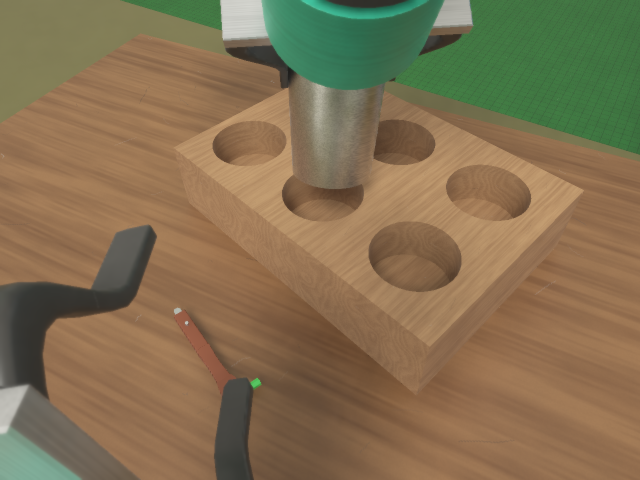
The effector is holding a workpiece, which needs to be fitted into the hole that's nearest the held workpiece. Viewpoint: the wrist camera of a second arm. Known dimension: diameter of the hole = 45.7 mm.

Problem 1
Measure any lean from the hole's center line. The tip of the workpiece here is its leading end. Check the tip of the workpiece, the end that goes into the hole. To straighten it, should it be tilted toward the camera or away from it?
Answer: Away from it

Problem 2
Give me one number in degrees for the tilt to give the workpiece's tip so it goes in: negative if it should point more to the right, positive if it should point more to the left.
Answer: -3.0°

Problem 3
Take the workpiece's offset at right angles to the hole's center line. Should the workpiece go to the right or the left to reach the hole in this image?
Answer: The left

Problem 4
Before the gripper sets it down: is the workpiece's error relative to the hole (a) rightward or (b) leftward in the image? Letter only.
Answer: a

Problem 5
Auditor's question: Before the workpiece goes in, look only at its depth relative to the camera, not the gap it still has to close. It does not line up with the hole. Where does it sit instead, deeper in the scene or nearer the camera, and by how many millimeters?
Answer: Nearer the camera, 5 mm

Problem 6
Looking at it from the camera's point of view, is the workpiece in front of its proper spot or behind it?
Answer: front

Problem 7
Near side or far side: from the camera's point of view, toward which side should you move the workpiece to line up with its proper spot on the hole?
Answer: Far side
